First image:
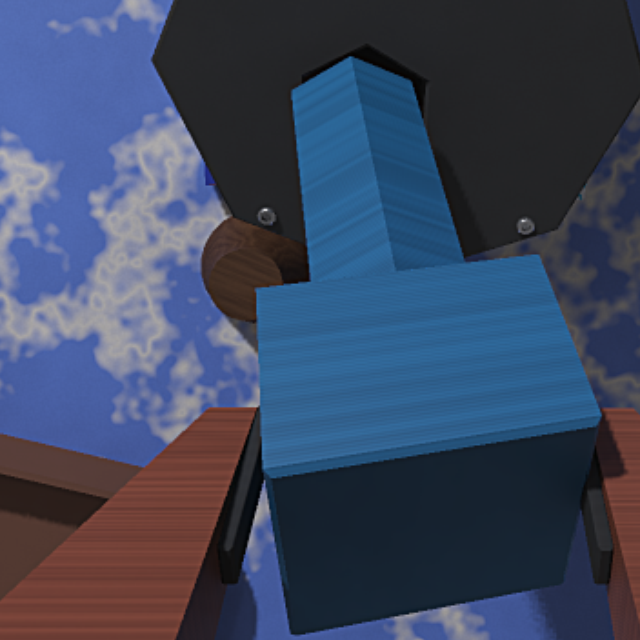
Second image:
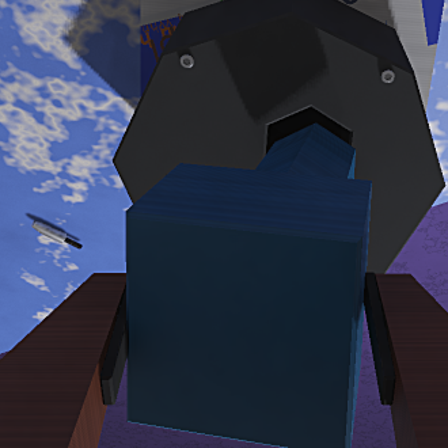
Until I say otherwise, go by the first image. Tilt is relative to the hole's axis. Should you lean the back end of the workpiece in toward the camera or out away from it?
toward
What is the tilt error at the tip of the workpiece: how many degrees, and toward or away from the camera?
10° toward the camera
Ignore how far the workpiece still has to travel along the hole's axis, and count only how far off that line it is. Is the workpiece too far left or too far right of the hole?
left
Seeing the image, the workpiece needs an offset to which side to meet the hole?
The right
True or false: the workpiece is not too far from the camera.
True
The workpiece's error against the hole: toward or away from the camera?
Toward
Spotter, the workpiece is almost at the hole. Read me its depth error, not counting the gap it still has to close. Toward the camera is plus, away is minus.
+3 mm
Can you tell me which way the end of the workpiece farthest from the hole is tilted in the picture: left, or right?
Right
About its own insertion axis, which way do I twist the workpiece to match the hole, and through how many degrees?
Clockwise, through 3 degrees.
